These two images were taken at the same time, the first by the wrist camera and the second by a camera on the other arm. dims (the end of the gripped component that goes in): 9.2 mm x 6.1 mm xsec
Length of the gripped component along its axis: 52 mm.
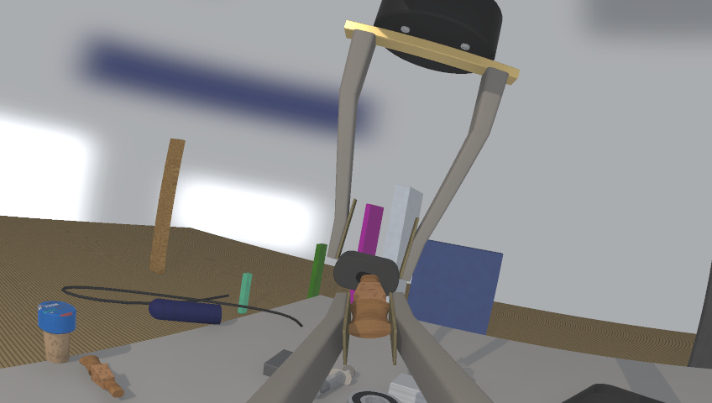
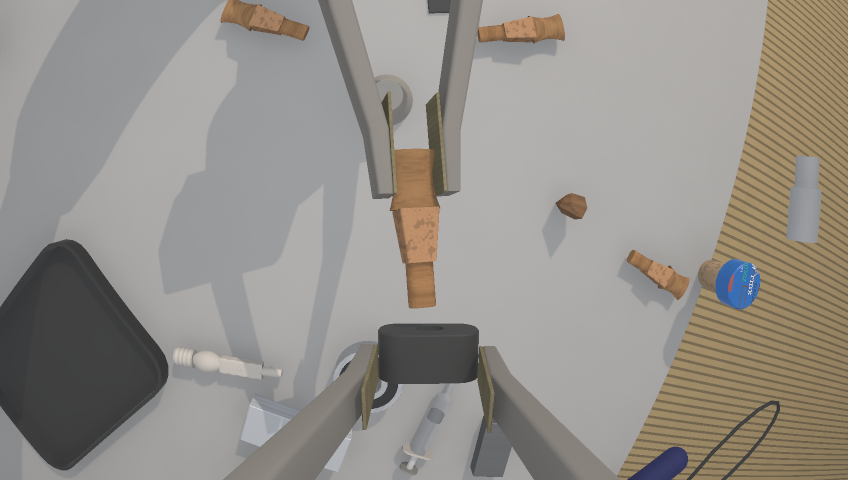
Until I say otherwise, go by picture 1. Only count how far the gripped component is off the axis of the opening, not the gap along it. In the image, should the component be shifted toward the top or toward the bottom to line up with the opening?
Toward the bottom

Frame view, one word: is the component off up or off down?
up

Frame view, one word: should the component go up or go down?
down

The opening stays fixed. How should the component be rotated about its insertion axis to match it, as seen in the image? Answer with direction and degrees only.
clockwise 13.2 degrees

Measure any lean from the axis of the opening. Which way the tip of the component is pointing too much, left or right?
It points too much to the left.

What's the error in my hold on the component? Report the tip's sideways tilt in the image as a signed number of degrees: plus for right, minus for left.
-3.3°

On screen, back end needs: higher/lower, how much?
Higher, 5.7°

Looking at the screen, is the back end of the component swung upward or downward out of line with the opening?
downward

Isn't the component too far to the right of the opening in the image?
Yes
